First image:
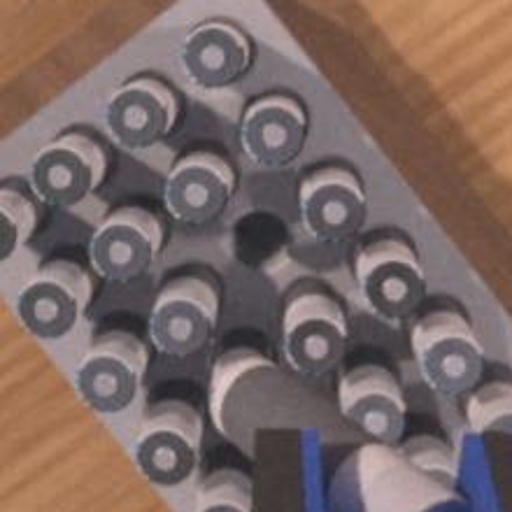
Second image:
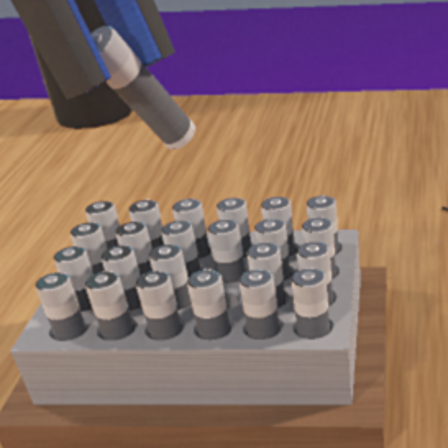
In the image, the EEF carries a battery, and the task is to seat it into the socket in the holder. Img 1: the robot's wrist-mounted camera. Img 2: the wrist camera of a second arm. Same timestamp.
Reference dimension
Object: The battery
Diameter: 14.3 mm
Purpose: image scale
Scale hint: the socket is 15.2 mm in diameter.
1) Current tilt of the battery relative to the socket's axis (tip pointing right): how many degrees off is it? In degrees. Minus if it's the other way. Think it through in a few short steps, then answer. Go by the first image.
Tip at [247, 397]
30 mm back along its center line: [347, 477]
If it were straight, that would be at [239, 485]
The difference has a component of 108.9 px right
At about 6.97 px/mm, that's 108.9 / 6.97 = 15.6 mm
Its rear end leans asin(15.6 / 30) = 31° that way, so its tip points left
Final answer: -31

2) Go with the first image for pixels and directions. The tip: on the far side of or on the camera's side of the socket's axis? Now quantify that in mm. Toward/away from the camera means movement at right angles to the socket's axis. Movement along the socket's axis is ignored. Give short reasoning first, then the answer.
The first image: tip at [247, 397], socket at [259, 241]
The second image: tip at [180, 135], socket at [223, 299]
Let g be the gap along the axis, d the offset away from the first image's camera, and s the offset to the right in the first image
s ≈ 0.7 mm
In the first image it looks 26.8 mm out along the axis: 0.25 g + 0.97 d - 0.01 s = 26.8
In the second image it looks 67.5 mm out along the axis: 0.83 g + 0.48 d - 0.28 s = 67.5
Solving: g = 77.1 mm, d = 7.8 mm
Final answer: Far side, 7.8 mm
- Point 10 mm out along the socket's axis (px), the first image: [258, 252]
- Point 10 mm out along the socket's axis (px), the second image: [219, 280]
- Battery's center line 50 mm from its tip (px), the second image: [96, 41]
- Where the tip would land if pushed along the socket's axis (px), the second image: [211, 293]
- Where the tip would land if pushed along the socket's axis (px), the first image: [259, 272]
